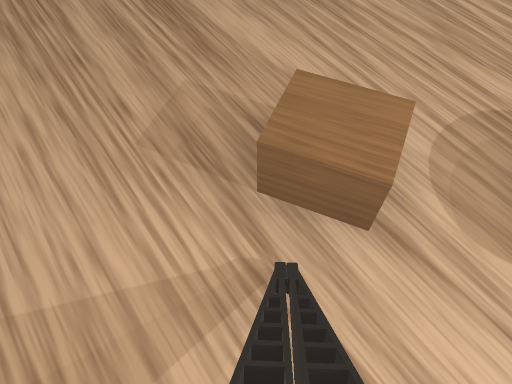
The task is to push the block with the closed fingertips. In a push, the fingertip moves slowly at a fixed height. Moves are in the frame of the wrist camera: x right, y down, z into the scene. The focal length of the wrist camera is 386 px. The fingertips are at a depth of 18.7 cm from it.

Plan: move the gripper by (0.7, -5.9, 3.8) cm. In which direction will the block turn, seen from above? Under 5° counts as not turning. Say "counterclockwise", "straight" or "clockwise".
clockwise

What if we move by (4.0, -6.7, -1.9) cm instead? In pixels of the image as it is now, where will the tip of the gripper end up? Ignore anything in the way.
(380, 125)

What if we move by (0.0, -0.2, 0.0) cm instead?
(285, 266)
